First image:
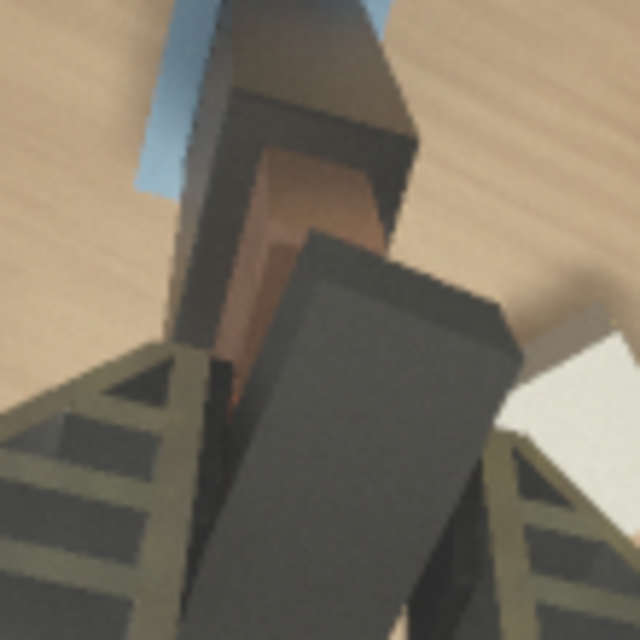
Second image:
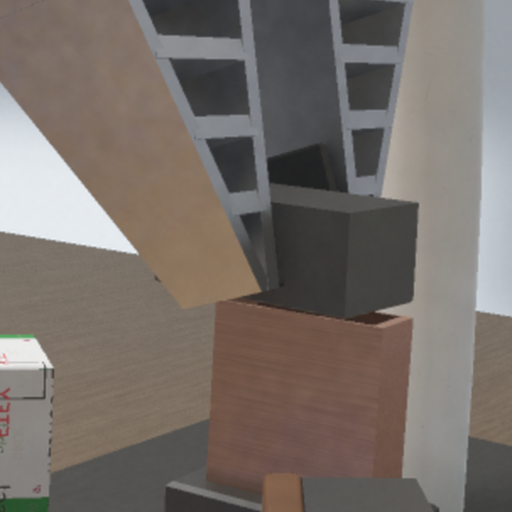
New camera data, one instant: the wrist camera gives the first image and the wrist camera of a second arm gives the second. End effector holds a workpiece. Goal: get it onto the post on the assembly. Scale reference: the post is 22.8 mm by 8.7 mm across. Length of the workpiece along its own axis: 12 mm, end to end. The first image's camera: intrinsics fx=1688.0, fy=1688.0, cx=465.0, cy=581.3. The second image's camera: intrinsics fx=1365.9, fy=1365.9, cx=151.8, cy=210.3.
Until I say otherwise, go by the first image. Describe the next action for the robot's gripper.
Roll the workpiece 7.8° counterclockwise, as seen from its rear end. Shift the workpiece 2.4 mm left and 3.8 mm closer to the camera. Then slide it straight on.
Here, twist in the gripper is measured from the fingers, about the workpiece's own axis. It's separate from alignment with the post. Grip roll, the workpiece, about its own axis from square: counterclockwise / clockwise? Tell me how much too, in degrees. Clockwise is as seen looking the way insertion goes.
clockwise, 7.2°
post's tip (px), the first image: (288, 383)
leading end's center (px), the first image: (327, 439)
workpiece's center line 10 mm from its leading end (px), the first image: (336, 497)
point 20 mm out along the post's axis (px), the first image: (295, 495)
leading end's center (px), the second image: (280, 291)
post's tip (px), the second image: (313, 308)
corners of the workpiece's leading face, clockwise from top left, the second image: (154, 281), (227, 268), (413, 302), (344, 320)
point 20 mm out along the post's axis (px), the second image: (323, 146)
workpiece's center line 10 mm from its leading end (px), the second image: (284, 210)
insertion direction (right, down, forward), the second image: [-0.05, 0.99, 0.13]
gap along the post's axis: 2.1 mm
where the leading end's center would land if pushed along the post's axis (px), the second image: (279, 308)
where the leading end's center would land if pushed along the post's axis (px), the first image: (326, 429)
